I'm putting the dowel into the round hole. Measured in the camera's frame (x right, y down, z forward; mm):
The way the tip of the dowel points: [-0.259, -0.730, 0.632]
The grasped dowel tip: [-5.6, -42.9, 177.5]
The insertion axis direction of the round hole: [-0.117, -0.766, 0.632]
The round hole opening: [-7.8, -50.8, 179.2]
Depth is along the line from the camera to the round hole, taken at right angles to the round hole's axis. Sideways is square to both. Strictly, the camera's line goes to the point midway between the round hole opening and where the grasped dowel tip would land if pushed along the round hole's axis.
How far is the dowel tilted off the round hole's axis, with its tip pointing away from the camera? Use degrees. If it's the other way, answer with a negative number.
0

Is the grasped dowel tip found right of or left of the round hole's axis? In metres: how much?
right, 0.0009 m

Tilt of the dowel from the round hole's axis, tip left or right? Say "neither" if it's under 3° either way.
left

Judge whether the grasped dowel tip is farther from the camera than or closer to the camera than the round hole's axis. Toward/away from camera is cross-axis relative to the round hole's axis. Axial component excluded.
farther
